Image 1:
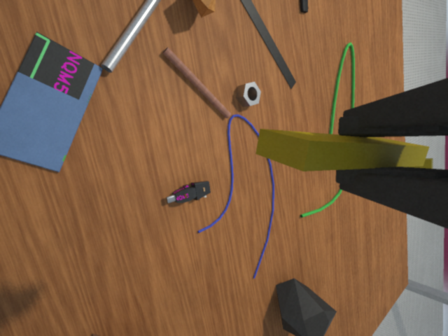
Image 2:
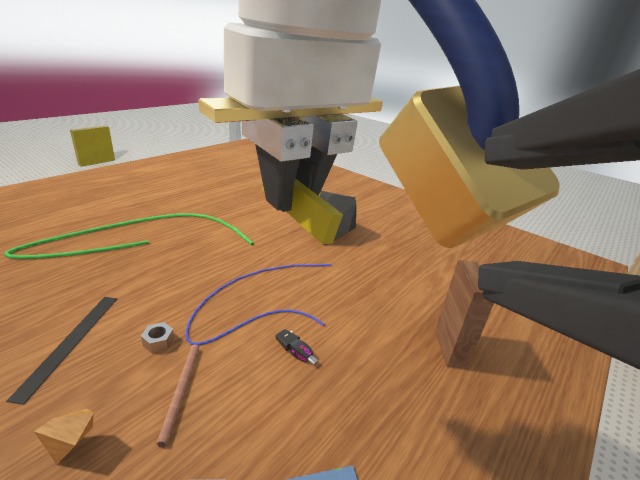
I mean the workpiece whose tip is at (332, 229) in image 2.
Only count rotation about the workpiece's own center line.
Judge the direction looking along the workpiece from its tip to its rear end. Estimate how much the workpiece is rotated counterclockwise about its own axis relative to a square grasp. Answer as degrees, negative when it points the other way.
-11.8

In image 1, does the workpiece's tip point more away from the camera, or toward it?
Toward

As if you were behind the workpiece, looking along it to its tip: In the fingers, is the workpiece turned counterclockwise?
Yes

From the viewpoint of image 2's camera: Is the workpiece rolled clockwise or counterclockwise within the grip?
Clockwise
